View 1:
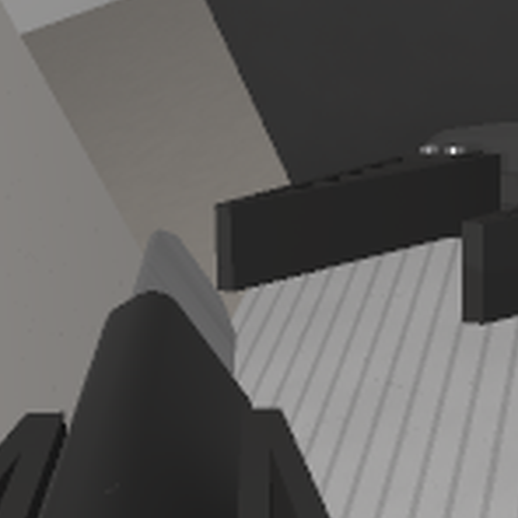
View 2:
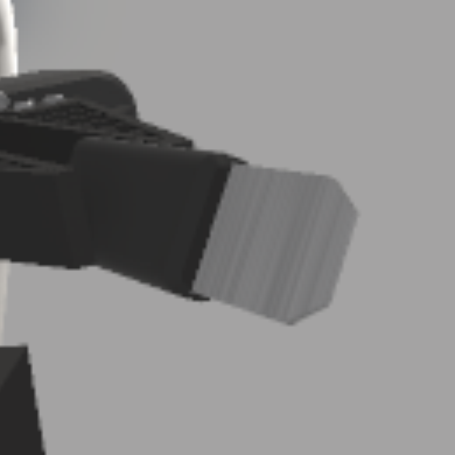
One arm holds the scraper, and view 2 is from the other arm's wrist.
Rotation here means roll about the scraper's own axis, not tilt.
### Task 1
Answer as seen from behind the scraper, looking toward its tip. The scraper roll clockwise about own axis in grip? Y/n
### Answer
no
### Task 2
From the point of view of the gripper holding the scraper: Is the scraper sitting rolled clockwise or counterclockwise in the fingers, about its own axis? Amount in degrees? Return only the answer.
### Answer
31.9° counterclockwise
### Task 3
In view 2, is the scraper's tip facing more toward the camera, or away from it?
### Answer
toward
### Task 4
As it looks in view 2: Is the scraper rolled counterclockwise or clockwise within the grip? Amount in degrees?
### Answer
31.9° clockwise
